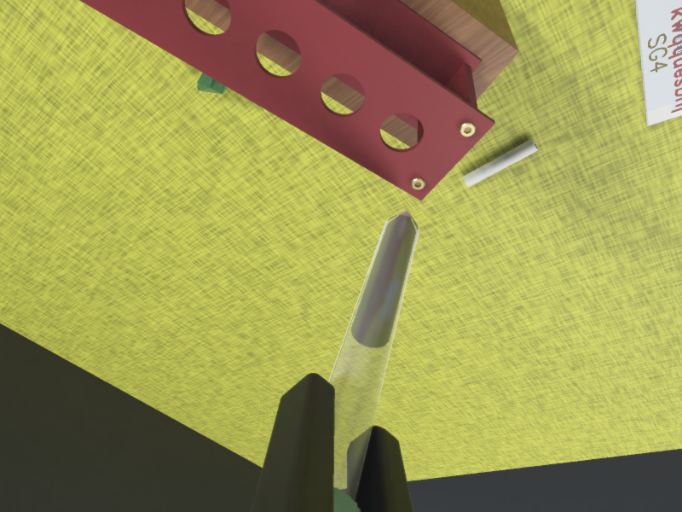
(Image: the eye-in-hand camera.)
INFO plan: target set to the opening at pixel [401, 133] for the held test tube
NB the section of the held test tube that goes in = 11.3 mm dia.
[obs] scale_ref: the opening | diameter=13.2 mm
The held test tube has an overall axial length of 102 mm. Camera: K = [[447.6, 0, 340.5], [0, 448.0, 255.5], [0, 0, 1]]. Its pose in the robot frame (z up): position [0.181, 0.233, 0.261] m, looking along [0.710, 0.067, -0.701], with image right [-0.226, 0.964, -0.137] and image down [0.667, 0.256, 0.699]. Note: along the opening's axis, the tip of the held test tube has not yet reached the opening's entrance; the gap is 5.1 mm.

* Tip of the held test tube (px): [406, 213]
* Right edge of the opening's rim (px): [423, 133]
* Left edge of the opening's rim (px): [379, 132]
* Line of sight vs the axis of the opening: 29°
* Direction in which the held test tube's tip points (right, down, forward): [0.26, -0.58, 0.77]
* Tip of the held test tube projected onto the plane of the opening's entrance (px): [406, 204]
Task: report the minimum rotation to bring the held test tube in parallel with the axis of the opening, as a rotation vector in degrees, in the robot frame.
[-9, 6, 0]
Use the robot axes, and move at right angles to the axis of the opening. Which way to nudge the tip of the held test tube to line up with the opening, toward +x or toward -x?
-x
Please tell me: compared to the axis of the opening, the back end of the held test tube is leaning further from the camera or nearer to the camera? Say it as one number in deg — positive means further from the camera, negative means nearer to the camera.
-8
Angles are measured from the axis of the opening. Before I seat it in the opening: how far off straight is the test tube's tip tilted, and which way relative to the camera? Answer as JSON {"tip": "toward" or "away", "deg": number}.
{"tip": "away", "deg": 8}
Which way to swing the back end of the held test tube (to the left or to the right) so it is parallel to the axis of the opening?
Right
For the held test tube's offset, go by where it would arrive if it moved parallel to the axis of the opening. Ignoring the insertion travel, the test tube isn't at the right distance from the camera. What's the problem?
It's too far from the camera.
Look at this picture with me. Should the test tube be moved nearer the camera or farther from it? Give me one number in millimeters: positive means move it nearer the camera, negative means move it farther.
+27.1 mm
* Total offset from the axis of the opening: 27.2 mm
